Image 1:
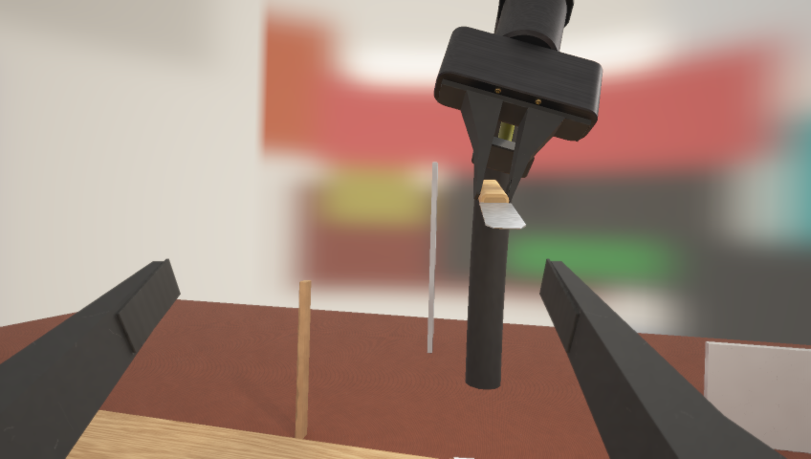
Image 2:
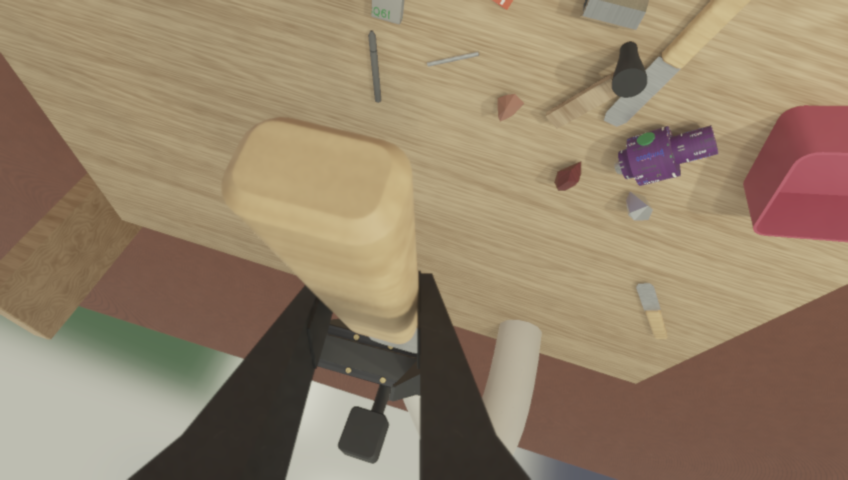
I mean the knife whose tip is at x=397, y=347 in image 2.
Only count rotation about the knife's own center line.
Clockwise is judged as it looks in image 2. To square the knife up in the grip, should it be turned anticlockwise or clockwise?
Anticlockwise

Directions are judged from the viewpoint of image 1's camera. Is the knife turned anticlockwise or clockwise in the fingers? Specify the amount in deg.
15 deg anticlockwise
